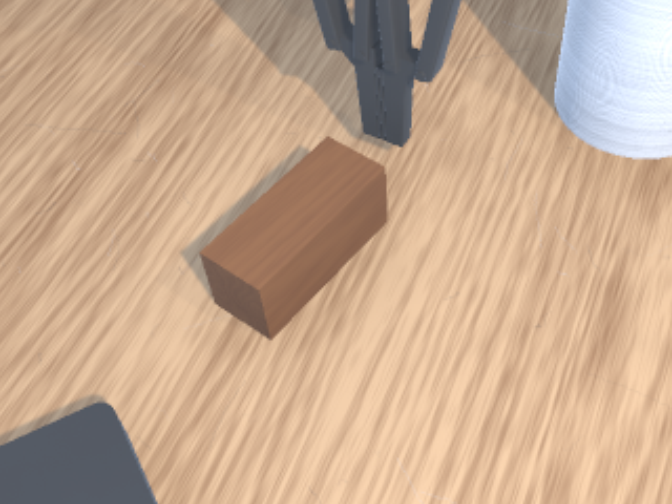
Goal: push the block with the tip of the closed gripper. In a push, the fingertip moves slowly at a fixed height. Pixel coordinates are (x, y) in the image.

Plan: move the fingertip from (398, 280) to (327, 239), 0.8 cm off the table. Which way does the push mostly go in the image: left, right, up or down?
left

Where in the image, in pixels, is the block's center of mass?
(300, 235)

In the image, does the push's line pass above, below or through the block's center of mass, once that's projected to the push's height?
Above it

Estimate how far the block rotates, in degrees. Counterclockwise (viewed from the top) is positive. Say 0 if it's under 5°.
28
